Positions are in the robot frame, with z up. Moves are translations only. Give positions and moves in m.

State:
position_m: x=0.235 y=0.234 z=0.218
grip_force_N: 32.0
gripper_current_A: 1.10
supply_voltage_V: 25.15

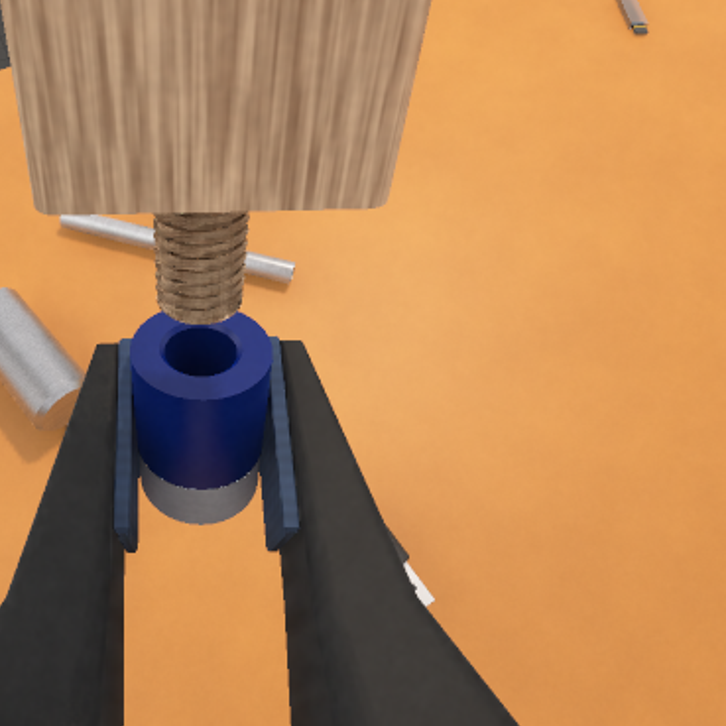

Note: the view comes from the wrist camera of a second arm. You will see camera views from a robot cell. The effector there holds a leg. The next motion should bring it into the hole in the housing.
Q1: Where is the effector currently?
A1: x=0.235 y=0.234 z=0.218
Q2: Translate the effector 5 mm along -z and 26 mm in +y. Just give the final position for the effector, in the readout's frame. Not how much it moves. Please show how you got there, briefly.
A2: Now at x=0.235 y=0.234 z=0.218
Move by x=0.000 y=0.026 z=-0.005
x: 0.235 + 0.000 = 0.235
y: 0.234 + 0.026 = 0.260
z: 0.218 - 0.005 = 0.213
Answer: x=0.235 y=0.260 z=0.213
